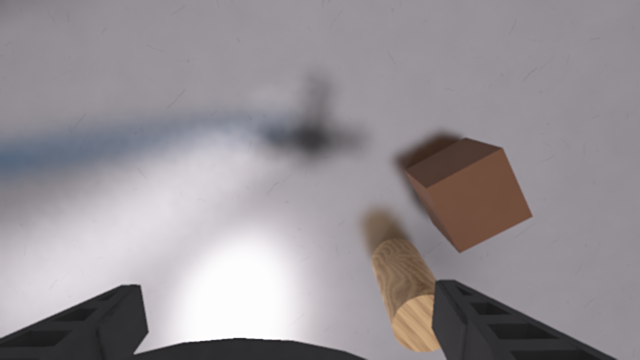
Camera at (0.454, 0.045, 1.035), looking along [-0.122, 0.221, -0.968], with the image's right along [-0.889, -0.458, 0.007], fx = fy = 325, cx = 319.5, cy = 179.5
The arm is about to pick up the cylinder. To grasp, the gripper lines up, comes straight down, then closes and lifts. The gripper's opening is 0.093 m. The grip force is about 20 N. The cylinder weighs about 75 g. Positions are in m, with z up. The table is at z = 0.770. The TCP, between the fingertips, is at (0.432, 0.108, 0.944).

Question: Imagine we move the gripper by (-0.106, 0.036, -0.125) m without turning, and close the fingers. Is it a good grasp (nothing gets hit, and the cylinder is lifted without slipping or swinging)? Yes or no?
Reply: Yes

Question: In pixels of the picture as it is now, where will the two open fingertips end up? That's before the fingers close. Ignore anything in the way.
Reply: (347, 295) and (469, 294)
